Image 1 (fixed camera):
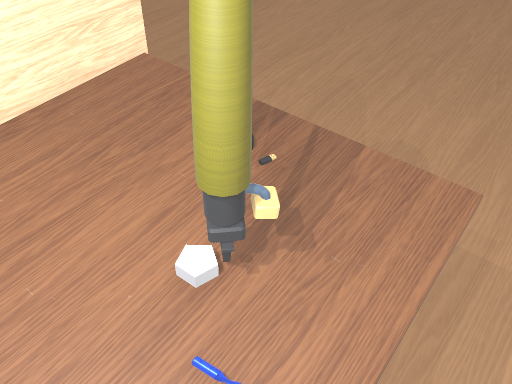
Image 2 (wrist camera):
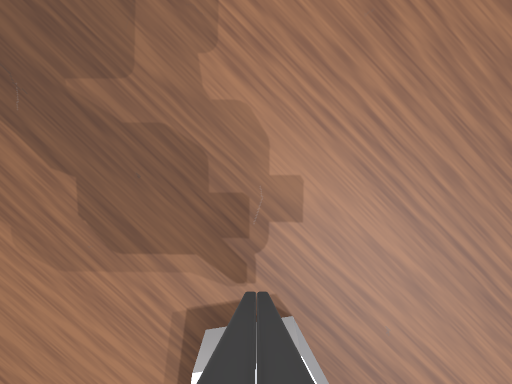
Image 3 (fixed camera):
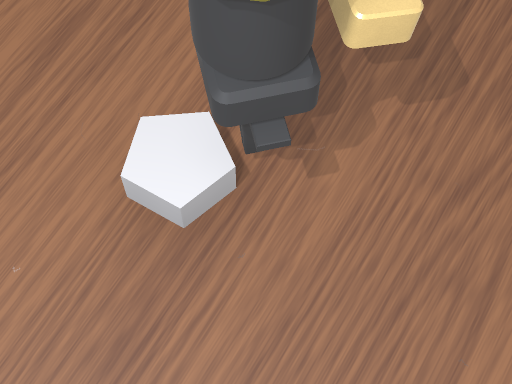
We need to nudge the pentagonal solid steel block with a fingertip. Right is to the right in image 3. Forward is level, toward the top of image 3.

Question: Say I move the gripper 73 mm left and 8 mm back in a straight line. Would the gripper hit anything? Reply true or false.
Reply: true
